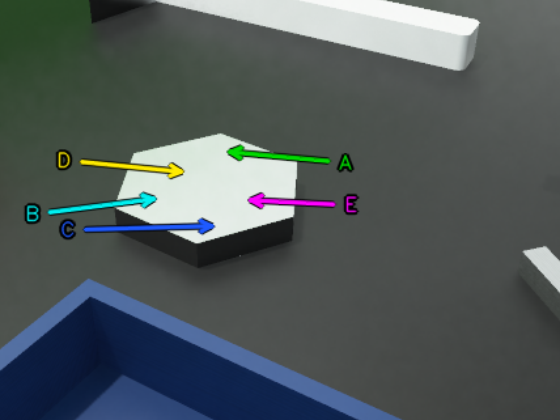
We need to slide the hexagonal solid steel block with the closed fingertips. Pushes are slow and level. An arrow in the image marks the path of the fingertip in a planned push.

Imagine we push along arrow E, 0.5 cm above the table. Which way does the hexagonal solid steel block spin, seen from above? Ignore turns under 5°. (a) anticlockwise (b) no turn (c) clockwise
b
